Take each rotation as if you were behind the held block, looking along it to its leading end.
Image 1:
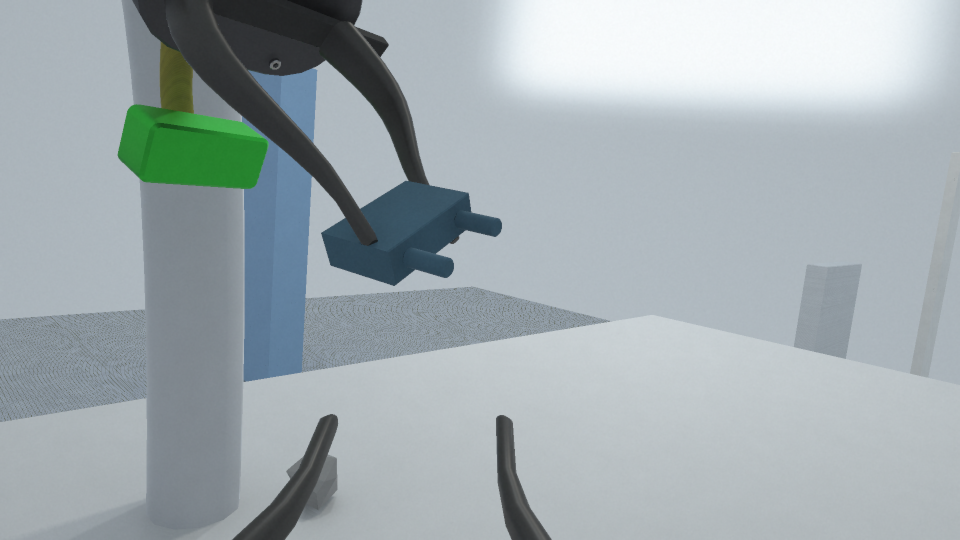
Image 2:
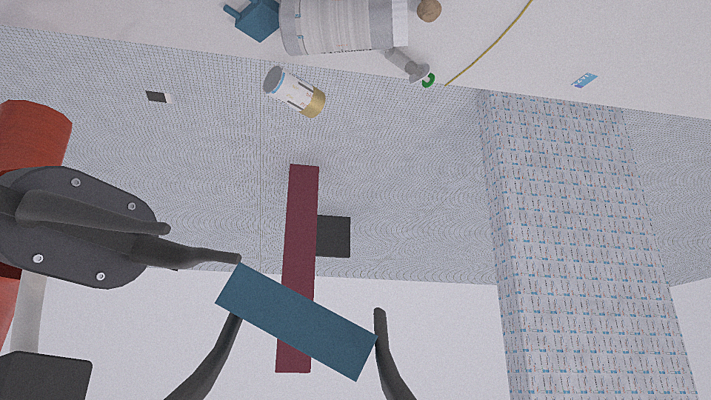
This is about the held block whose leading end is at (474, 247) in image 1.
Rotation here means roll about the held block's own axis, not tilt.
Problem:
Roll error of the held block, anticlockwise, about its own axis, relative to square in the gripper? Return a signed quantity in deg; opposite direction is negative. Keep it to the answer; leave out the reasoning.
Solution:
-27
